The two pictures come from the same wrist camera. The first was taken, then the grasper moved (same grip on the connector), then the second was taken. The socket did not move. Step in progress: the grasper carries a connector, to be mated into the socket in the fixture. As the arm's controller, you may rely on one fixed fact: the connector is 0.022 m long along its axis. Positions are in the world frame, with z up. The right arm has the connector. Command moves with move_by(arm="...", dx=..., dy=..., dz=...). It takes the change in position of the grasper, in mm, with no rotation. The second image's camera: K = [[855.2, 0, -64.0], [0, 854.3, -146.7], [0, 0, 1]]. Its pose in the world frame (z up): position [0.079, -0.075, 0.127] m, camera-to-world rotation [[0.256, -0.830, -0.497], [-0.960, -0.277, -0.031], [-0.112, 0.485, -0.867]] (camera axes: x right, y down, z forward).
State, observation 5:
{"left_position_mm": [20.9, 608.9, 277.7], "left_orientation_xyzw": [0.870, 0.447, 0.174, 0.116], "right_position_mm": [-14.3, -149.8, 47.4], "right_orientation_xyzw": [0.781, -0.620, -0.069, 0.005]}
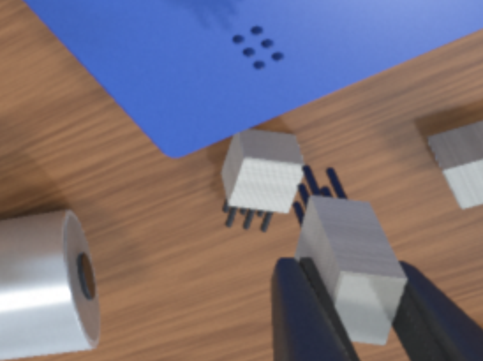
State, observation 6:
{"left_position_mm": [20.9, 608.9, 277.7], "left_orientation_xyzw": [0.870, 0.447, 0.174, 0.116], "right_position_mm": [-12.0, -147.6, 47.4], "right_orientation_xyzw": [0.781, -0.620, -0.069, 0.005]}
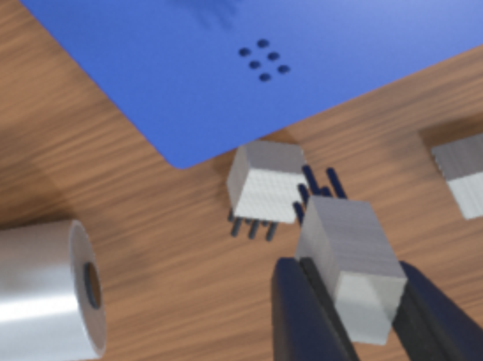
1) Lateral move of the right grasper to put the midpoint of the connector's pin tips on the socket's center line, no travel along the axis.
move_by(arm="right", dx=2.5, dy=3.5, dz=0.0)
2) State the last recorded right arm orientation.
[0.781, -0.620, -0.069, 0.005]
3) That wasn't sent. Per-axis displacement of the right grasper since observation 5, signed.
[2.3, 2.2, 0.0]
